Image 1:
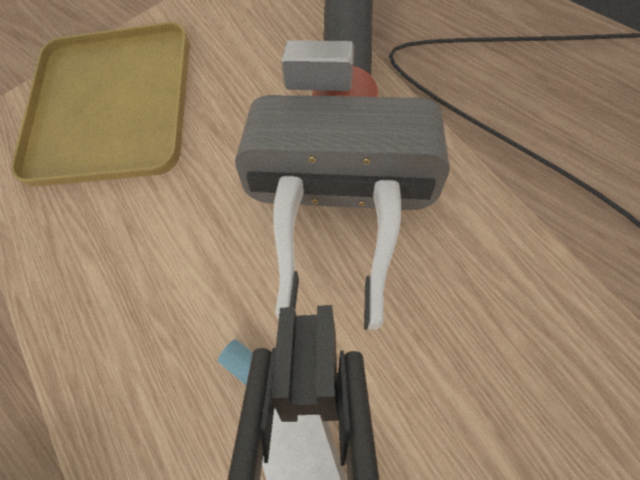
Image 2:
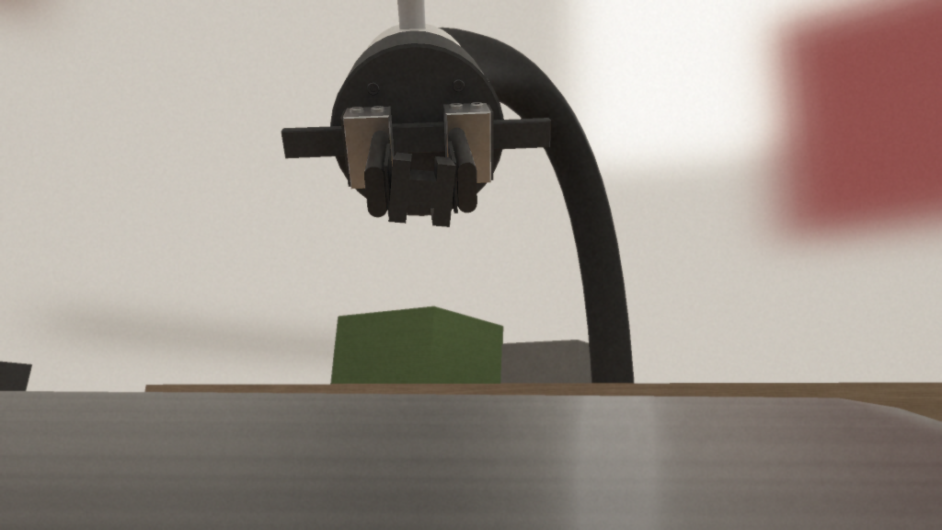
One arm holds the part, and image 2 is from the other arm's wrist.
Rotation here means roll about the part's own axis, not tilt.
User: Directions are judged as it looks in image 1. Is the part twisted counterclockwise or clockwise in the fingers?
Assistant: Counterclockwise
